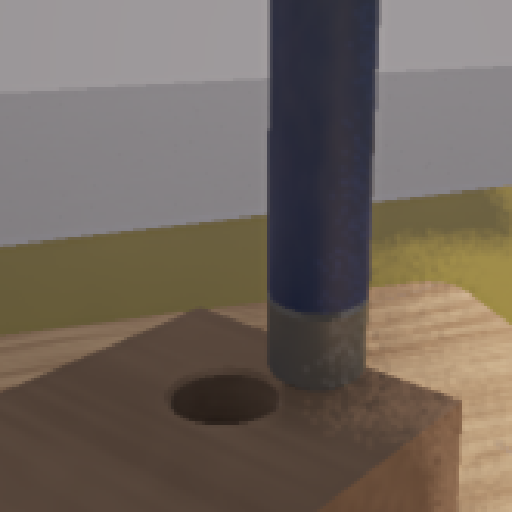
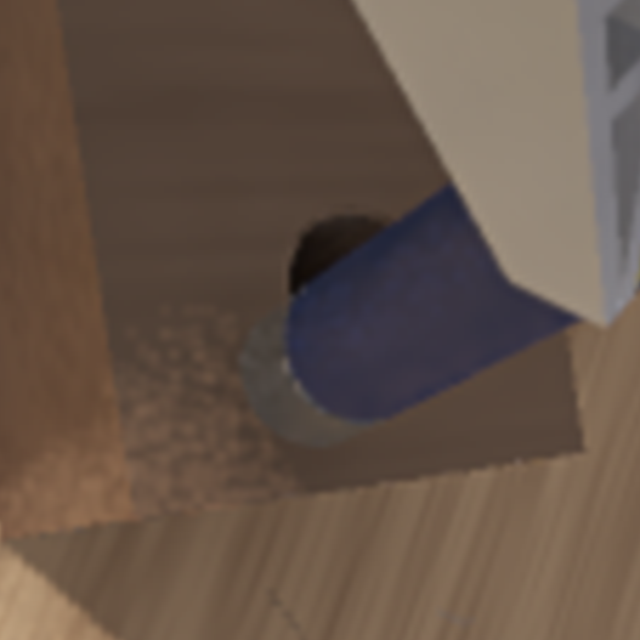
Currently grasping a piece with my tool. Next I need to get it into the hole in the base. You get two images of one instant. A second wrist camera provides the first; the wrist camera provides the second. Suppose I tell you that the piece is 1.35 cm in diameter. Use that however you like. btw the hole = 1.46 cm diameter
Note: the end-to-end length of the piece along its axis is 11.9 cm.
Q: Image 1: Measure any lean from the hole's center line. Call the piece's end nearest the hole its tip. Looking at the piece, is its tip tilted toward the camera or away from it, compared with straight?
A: away

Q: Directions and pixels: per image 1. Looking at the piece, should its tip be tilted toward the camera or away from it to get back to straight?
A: toward

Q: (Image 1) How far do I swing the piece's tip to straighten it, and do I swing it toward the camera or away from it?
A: 8°, toward the camera

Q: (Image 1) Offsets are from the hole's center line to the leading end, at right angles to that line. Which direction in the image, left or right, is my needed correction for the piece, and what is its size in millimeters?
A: Left, 12.3 mm
